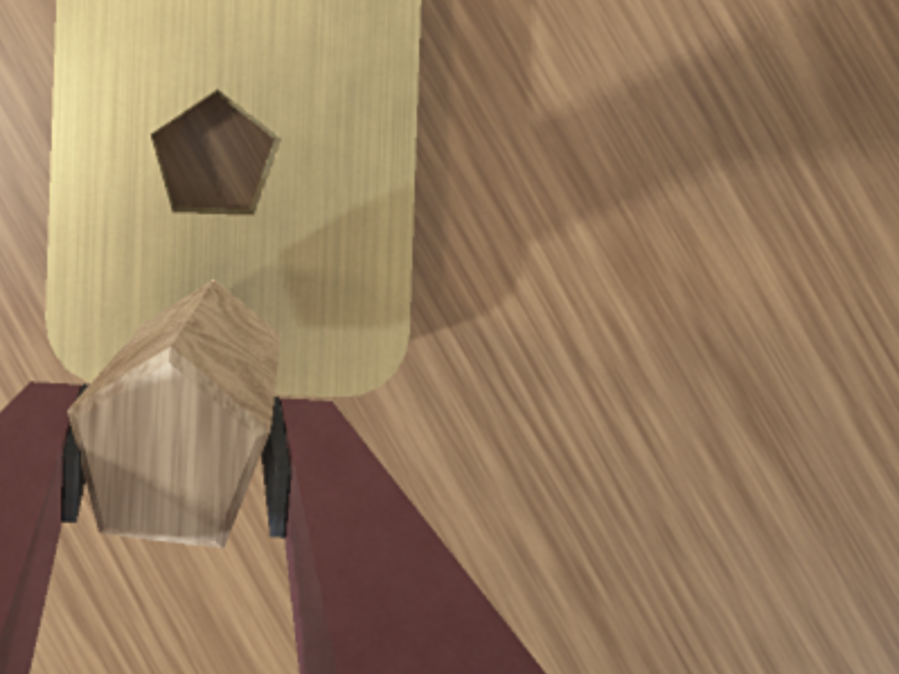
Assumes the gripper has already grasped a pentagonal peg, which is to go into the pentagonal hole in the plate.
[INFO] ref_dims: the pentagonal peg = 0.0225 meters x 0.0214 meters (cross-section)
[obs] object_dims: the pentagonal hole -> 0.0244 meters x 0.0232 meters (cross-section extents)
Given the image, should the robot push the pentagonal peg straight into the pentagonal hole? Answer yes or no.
No. Swing the pentagonal peg's back end 7° to the right, pivoting on its leading end. Shift the pentagonal peg 1.1 mm to the right and 30.9 mm toward the top of the picture. Then guide it straight in.

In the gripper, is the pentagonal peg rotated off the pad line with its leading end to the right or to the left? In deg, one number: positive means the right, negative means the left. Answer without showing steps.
6
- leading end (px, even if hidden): (211, 349)
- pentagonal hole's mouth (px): (215, 158)
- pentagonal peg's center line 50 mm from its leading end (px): (169, 445)
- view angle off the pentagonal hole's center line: 2°

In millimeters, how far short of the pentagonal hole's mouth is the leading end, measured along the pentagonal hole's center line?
Can't tell exactly when looking along the axis: roughly 6 to 25 mm. A side view would help.
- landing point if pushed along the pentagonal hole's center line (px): (209, 324)
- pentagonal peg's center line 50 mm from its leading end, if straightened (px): (219, 447)
